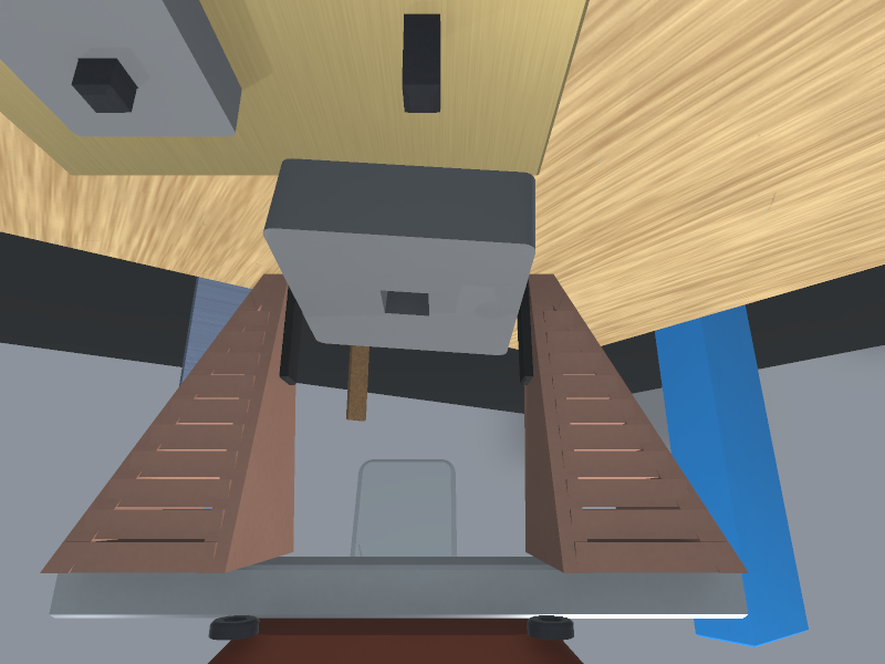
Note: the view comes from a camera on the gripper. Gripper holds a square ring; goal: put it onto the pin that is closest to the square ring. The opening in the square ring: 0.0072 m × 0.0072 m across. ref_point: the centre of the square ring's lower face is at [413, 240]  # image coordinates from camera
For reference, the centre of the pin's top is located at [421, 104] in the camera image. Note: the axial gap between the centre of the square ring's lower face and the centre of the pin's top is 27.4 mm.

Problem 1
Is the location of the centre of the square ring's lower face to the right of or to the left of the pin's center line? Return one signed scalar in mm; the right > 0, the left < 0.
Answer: -1.1
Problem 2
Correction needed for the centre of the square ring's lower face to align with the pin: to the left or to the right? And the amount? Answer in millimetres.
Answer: right, 1.1 mm
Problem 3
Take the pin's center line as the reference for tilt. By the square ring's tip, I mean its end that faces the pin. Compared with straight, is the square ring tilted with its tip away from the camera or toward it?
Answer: It's tilted with its tip away from the camera.
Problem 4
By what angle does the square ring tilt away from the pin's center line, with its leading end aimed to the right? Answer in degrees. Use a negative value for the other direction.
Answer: 5
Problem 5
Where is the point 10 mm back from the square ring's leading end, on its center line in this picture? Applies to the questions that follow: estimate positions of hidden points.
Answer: [406, 293]
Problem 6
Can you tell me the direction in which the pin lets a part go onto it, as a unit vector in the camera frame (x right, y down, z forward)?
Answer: [0.00, -0.95, 0.32]
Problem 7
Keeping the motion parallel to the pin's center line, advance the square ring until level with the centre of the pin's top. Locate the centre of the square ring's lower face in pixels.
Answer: [415, 104]
